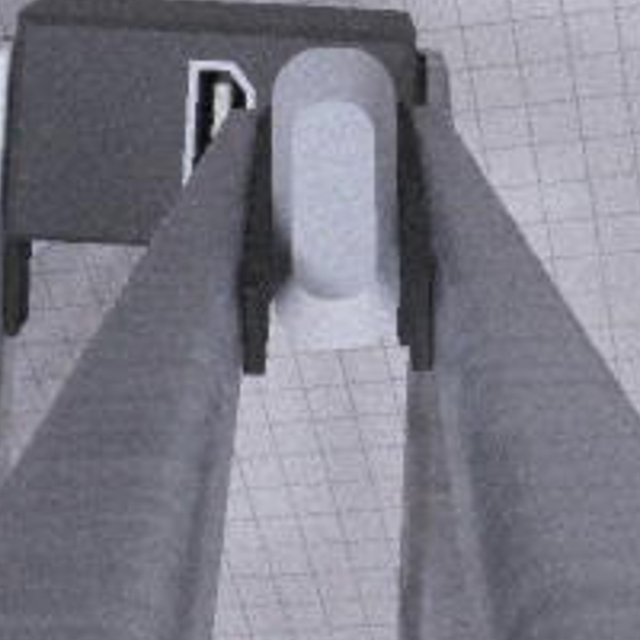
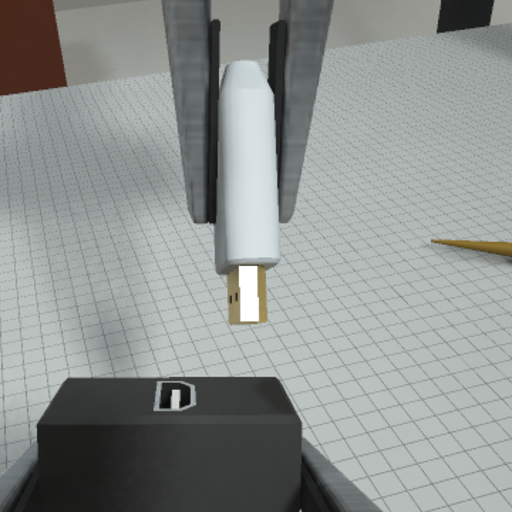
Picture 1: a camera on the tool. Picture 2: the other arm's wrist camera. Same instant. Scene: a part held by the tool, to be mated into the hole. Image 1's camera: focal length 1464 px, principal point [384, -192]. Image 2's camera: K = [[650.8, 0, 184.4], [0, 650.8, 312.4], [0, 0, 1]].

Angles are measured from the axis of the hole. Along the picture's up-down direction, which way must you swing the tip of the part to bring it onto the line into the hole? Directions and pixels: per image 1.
Upward

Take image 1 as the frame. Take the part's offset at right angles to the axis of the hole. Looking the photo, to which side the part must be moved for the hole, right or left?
Left

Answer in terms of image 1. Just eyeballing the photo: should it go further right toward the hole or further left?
It should go further left.

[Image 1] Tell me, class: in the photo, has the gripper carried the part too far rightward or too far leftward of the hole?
It has carried it too far rightward.

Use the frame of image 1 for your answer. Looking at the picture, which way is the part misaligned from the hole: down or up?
Down

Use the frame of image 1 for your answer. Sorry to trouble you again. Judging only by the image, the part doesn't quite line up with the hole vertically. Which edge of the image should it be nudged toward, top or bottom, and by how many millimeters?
Top, 0.7 mm

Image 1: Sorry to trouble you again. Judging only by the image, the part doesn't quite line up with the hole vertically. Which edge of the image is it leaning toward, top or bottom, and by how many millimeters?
Bottom, 0.7 mm

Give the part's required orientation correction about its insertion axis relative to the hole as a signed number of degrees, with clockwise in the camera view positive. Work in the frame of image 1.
4°

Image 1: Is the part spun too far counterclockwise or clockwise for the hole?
Counterclockwise
